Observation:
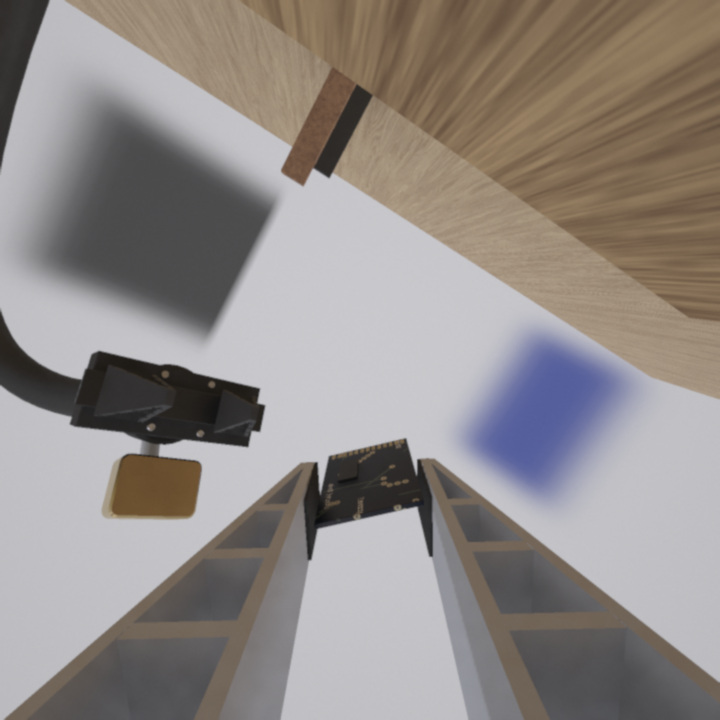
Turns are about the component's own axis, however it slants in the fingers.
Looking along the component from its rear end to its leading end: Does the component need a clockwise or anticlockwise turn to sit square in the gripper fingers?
clockwise
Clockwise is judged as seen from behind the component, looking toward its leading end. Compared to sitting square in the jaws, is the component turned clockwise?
no
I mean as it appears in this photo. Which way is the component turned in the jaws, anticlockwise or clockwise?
anticlockwise
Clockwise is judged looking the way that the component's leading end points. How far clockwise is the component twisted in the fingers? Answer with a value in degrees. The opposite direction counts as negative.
-12
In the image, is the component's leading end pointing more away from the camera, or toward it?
away
